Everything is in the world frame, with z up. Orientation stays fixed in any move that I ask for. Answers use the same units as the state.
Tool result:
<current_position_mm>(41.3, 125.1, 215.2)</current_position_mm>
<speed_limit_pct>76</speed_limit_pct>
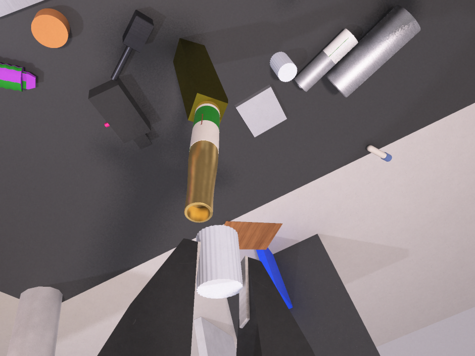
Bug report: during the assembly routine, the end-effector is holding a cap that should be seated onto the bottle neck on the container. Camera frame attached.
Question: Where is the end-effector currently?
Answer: (41.3, 125.1, 215.2)
